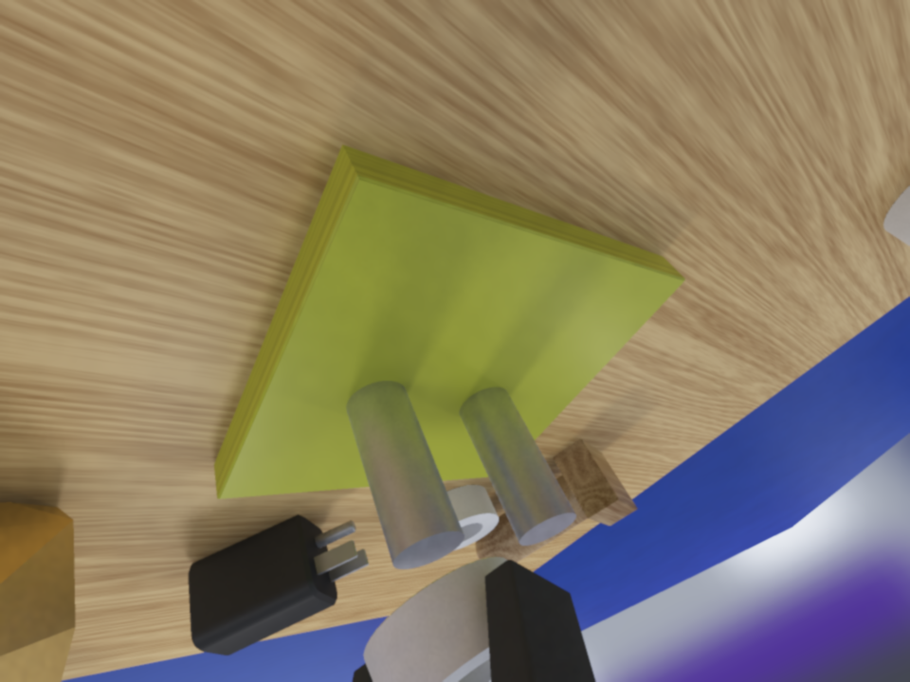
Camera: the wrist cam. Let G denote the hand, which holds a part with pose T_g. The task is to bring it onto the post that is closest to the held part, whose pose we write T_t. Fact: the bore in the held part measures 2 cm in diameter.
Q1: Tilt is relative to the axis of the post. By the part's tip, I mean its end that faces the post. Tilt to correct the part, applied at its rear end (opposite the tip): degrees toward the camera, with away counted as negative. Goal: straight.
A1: -4.1°
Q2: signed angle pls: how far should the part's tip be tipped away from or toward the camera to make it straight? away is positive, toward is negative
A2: -4.1°
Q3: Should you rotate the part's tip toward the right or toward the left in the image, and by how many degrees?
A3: Toward the right, 9.3°
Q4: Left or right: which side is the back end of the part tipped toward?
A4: Right
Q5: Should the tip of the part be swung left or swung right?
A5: It should be swung right.
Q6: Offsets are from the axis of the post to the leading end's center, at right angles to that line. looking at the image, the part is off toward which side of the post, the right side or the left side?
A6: the left side
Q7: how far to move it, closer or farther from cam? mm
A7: closer, 5 mm
